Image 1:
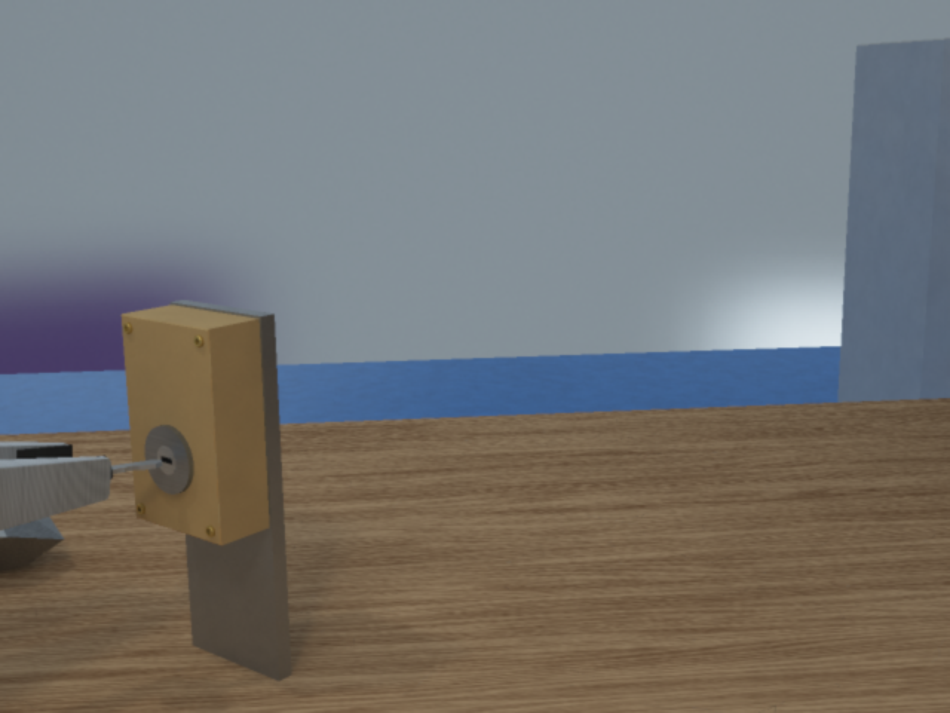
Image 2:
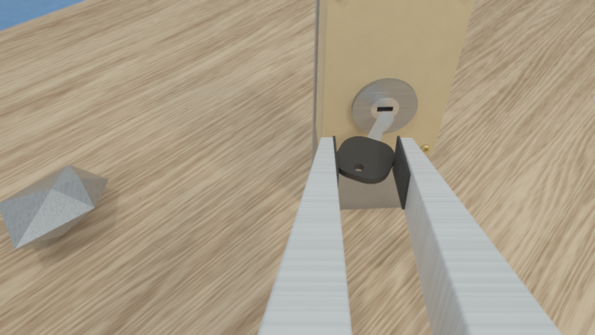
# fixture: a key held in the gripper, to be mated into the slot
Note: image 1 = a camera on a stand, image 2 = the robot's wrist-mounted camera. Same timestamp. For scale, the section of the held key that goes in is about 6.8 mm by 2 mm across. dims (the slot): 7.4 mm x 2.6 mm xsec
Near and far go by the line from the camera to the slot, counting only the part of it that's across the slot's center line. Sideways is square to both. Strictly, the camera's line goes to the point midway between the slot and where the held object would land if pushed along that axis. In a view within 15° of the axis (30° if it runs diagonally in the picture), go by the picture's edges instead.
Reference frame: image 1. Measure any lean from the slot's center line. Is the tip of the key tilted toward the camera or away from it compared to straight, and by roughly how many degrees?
Toward the camera, 28°

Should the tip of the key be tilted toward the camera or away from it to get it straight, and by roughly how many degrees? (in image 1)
Away from the camera, 28°

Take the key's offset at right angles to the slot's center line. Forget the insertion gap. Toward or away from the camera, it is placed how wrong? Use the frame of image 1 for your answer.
Too much toward the camera

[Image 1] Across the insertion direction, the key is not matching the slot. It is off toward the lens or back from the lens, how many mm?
Toward the lens, 1 mm.

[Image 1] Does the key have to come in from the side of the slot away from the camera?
No

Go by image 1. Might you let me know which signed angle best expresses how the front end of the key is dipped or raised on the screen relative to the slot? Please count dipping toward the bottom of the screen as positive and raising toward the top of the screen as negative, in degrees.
+8°

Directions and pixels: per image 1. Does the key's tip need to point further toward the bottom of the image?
No
